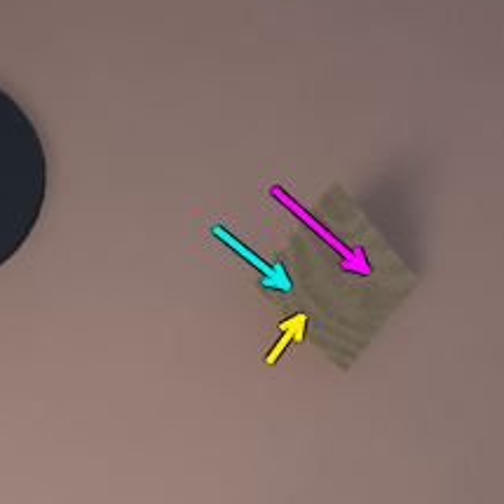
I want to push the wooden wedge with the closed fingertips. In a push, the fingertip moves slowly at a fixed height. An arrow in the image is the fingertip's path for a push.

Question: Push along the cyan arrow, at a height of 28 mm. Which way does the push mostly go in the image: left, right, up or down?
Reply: right

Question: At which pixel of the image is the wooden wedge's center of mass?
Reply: (326, 275)

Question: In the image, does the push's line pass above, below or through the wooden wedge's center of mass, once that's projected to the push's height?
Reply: Below it

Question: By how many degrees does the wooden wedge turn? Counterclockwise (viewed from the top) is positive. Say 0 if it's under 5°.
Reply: 35
